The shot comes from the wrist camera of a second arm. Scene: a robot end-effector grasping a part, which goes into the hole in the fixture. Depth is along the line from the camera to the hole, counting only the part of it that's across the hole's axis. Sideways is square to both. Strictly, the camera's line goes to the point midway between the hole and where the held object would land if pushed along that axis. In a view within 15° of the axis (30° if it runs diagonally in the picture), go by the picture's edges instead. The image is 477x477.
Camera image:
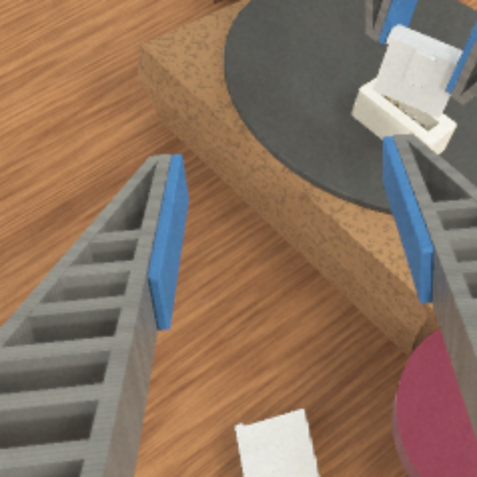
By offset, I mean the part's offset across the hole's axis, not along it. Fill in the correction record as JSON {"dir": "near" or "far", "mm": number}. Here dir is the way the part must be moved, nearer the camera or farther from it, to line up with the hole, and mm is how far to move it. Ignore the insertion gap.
{"dir": "far", "mm": 7.6}
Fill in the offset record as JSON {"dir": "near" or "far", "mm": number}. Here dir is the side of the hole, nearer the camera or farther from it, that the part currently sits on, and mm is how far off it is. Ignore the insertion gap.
{"dir": "near", "mm": 7.6}
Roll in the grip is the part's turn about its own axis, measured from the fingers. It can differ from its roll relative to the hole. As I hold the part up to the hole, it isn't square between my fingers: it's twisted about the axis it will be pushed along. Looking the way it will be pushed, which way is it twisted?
Counterclockwise
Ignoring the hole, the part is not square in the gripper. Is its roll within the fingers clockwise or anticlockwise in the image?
Anticlockwise
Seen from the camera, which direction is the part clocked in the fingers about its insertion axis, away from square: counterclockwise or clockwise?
counterclockwise
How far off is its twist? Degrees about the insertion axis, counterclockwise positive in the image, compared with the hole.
+21.3
